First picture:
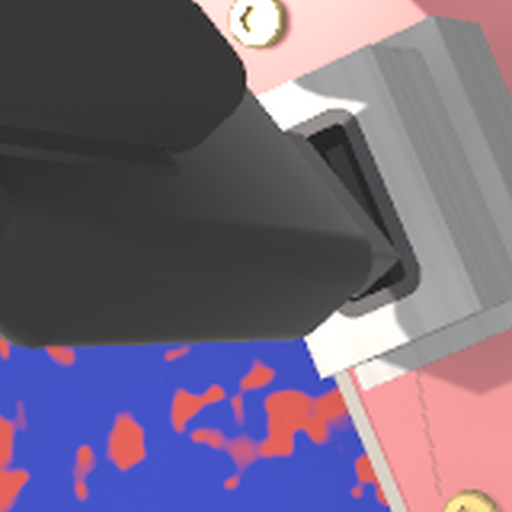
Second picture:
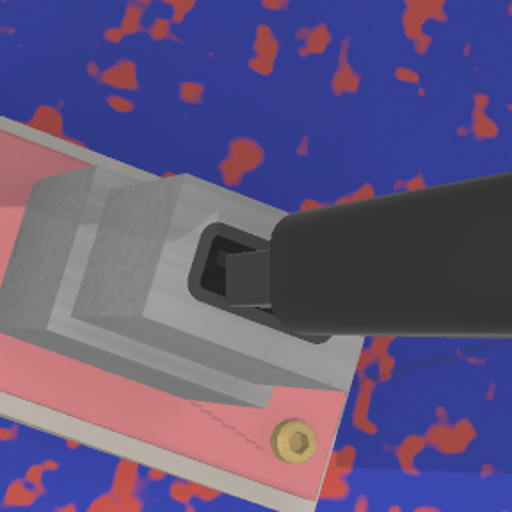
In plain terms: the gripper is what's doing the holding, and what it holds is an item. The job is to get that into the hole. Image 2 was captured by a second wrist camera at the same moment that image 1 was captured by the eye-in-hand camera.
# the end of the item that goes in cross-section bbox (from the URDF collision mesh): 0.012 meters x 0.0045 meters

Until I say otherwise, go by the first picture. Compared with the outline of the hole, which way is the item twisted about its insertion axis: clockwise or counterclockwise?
It's twisted counterclockwise.
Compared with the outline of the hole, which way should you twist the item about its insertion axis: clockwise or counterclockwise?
Twist it clockwise.
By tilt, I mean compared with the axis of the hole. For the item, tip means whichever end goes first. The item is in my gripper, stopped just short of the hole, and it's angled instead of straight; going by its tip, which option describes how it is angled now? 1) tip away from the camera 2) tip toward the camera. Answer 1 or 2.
2
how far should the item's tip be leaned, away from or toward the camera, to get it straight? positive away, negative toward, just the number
+3°
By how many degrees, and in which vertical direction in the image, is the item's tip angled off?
6° down
